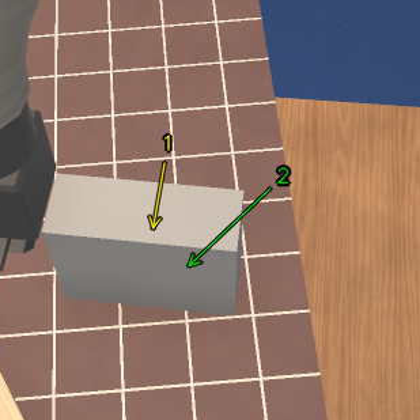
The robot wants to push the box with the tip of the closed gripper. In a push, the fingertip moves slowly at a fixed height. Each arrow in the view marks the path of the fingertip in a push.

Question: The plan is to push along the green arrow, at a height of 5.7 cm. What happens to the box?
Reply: It slides, and turns clockwise by about 35° (seen from above).
